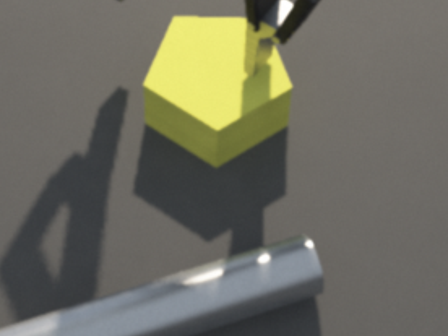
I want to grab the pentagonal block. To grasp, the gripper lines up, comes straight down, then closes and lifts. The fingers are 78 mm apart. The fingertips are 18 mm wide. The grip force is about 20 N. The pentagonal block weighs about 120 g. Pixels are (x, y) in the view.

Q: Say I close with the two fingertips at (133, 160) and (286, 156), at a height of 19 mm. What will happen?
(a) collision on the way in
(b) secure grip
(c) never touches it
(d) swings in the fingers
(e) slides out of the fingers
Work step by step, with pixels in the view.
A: Way in: clear.
The fingers overlap it by 16 mm from their tips.
They meet a corner or a slope.
That's too steep for friction to hold.
Answer: e
